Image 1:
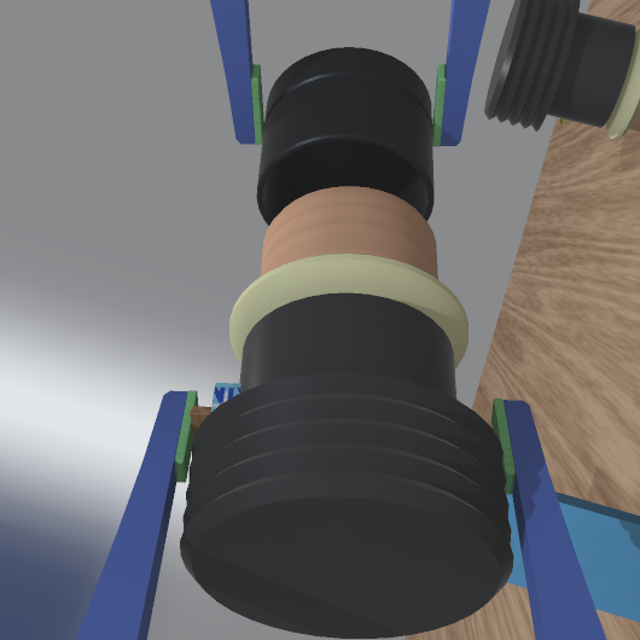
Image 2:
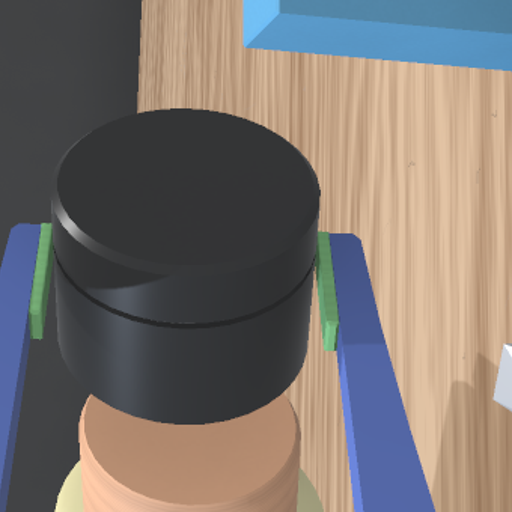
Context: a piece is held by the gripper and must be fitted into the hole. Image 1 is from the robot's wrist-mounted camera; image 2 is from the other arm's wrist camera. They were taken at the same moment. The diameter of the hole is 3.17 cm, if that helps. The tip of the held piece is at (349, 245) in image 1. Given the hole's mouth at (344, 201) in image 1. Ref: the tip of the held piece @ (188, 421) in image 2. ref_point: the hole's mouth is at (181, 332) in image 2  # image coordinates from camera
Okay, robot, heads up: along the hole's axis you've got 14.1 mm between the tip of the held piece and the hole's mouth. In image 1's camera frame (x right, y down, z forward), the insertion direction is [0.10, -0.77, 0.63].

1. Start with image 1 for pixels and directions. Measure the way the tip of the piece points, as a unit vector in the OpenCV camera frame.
[0.09, -0.76, 0.65]
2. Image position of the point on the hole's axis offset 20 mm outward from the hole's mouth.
(341, 280)
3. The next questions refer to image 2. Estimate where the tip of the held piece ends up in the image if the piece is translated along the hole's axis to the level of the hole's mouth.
(190, 348)
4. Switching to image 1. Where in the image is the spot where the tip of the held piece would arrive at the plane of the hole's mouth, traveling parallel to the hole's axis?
(351, 190)
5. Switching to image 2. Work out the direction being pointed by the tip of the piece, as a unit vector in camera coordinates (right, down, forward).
[-0.07, -0.84, -0.53]
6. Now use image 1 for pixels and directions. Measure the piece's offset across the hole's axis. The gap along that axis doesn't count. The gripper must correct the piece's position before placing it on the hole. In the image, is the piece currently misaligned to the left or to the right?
To the right
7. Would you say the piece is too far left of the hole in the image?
No
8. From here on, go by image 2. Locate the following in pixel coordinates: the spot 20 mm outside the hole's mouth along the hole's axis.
(179, 432)
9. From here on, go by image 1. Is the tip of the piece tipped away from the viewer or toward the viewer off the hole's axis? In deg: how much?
Away, 1°
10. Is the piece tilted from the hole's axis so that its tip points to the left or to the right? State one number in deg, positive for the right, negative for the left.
-1
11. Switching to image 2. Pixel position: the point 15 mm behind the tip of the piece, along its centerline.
(188, 493)
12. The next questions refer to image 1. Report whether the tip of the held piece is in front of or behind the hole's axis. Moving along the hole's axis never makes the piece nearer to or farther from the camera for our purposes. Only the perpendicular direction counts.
In front
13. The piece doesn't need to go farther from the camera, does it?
Yes, it does.
